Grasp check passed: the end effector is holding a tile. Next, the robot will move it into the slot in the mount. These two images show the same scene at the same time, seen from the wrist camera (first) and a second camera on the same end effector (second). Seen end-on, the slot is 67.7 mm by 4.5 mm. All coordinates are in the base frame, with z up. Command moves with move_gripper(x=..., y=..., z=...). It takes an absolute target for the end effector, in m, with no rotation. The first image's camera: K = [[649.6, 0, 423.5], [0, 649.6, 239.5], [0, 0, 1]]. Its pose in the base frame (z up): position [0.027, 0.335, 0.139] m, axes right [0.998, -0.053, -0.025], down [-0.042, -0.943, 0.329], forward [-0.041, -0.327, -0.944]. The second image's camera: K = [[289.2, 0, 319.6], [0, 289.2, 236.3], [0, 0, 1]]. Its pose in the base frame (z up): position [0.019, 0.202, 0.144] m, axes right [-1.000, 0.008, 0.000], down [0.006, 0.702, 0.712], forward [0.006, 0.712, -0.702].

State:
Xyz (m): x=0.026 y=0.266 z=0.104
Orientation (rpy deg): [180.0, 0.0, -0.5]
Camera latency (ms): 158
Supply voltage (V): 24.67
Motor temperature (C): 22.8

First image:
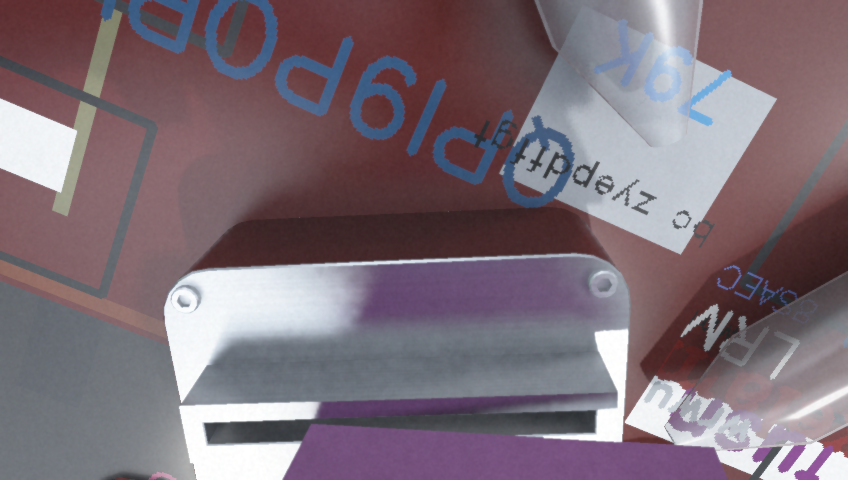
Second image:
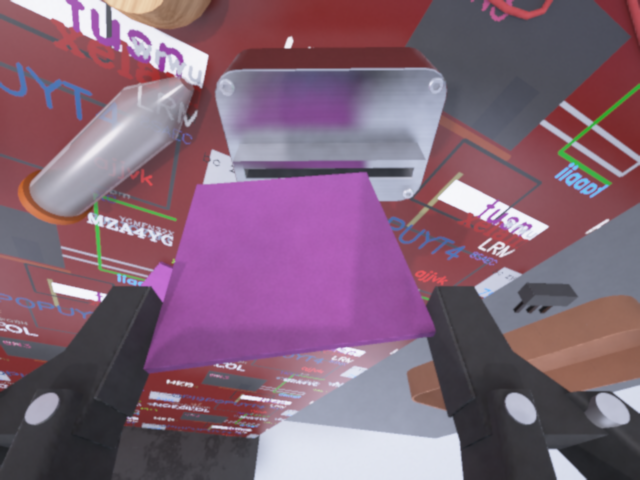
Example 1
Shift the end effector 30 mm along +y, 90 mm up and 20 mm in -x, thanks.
move_gripper(x=0.006, y=0.296, z=0.194)
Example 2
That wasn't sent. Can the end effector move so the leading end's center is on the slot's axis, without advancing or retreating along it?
move_gripper(x=0.008, y=0.266, z=0.104)
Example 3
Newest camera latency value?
158 ms
